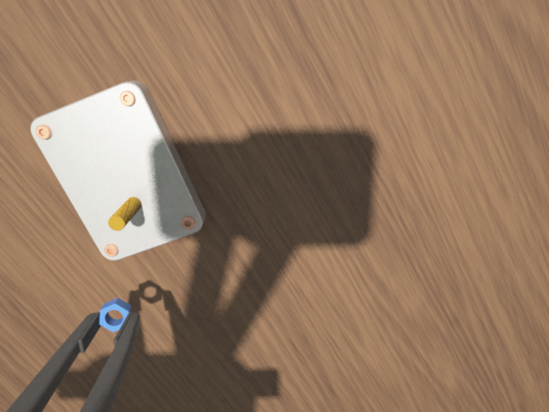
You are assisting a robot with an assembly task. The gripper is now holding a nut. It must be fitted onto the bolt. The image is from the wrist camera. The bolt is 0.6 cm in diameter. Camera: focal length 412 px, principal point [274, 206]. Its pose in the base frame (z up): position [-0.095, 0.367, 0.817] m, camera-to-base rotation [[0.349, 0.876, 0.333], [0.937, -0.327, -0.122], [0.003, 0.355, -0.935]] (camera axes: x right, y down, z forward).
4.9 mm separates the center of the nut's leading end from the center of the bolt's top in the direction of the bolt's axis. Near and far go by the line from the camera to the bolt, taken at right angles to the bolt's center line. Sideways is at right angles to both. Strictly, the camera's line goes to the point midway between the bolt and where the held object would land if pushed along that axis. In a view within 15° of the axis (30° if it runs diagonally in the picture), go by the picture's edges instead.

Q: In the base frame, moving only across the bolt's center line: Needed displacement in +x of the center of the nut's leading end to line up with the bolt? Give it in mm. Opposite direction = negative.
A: -30.0
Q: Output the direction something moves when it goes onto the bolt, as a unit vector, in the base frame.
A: [0.00, 0.00, -1.00]
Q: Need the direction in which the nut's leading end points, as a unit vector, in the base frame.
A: [0.08, -0.19, -0.98]
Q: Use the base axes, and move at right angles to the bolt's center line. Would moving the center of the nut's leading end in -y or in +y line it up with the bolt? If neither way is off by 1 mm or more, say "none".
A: +y
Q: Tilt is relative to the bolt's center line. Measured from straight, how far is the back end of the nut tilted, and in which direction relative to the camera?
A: 12°, toward the camera
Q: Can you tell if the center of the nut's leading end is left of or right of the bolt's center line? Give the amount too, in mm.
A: Right, 18.1 mm
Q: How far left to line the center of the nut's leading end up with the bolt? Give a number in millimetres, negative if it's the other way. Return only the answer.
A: +18.1
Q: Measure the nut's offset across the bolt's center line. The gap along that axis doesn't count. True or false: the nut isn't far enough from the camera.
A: False
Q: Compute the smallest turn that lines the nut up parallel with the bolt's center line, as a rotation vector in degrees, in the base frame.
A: [11, 5, 0]
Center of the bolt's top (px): [116, 223]
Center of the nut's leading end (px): [117, 311]
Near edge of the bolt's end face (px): [120, 217]
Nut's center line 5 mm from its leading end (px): [114, 317]
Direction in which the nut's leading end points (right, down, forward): [-0.15, -0.22, 0.96]
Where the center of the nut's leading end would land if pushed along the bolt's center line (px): [121, 303]
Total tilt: 12°
